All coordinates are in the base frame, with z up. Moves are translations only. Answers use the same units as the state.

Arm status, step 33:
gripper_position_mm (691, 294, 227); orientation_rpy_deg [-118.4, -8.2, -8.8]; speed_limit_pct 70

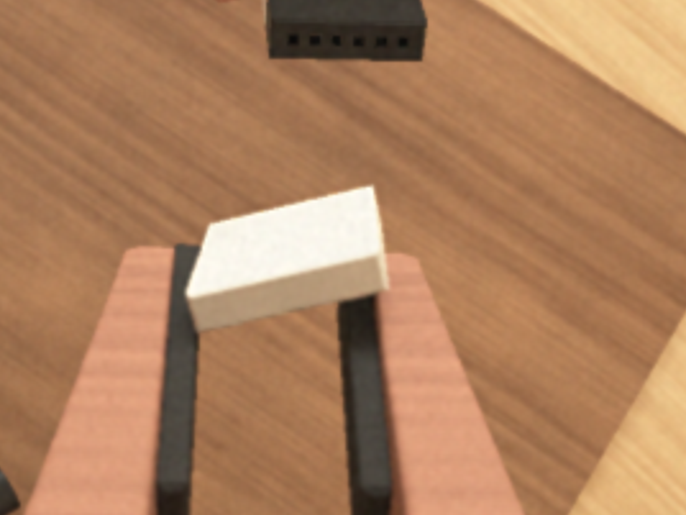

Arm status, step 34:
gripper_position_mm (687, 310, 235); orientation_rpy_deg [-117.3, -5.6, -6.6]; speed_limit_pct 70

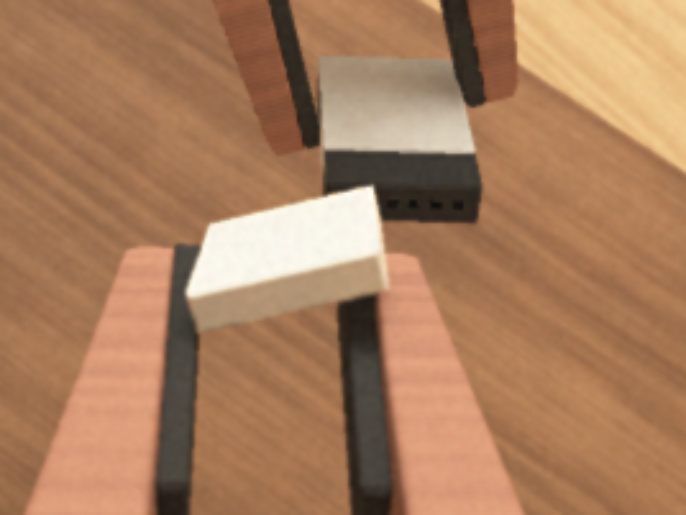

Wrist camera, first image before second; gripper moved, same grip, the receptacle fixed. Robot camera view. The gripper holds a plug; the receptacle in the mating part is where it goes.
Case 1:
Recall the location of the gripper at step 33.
(691, 294, 227)
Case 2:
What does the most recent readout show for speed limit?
70%
